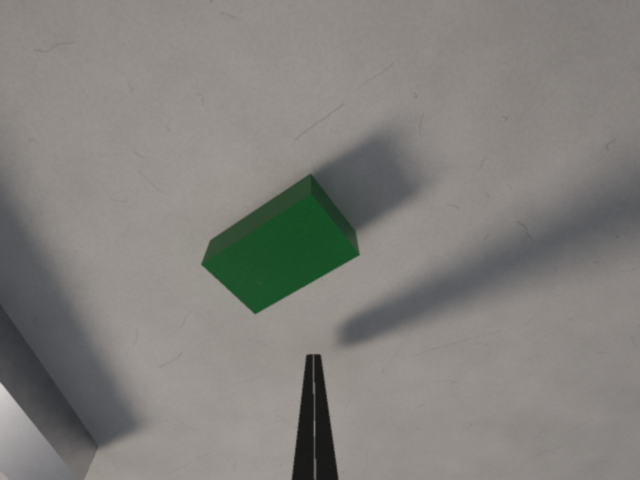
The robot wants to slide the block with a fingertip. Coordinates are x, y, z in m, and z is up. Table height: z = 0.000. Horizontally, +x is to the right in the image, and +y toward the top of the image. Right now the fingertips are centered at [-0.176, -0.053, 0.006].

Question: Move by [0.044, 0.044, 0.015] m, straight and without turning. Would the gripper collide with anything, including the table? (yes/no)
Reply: no
